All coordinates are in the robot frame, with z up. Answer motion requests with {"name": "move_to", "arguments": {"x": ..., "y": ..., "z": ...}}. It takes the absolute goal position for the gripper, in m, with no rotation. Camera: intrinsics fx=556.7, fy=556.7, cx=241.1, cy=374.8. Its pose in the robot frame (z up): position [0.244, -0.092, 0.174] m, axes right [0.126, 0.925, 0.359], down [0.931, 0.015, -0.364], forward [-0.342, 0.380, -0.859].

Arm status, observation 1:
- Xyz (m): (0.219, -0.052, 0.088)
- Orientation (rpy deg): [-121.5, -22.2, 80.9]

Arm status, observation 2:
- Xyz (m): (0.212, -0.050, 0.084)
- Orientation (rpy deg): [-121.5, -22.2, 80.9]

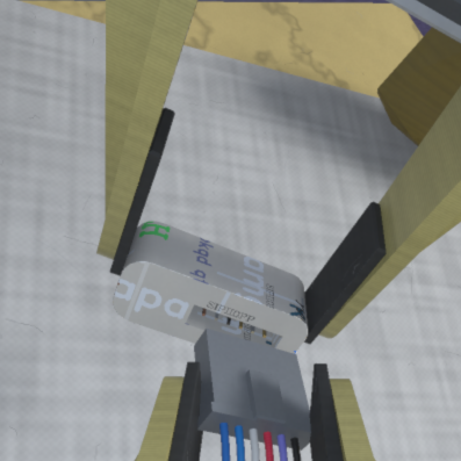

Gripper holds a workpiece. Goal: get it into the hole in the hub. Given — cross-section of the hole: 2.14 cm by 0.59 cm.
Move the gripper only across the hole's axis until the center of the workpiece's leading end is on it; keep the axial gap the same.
{"name": "move_to", "arguments": {"x": 0.214, "y": -0.051, "z": 0.078}}
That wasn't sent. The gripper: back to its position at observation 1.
{"name": "move_to", "arguments": {"x": 0.219, "y": -0.052, "z": 0.088}}
